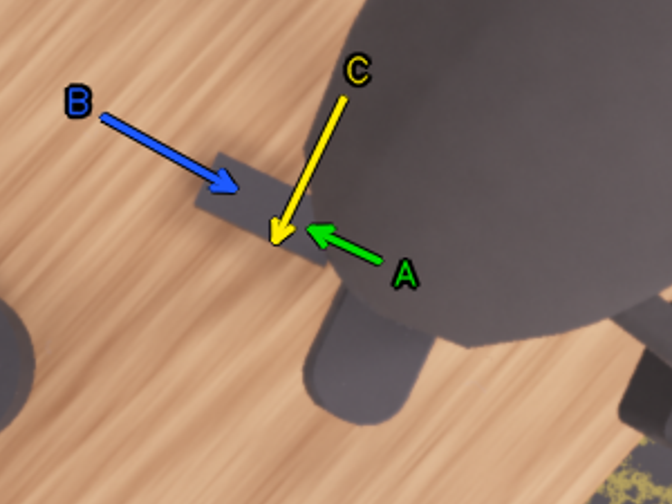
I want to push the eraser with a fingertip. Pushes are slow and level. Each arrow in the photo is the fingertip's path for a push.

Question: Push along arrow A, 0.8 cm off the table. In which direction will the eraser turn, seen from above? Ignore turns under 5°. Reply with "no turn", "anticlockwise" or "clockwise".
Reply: no turn

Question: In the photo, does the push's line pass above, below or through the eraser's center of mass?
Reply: Through it

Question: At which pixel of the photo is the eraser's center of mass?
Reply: (271, 210)

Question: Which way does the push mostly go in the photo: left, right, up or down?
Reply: left
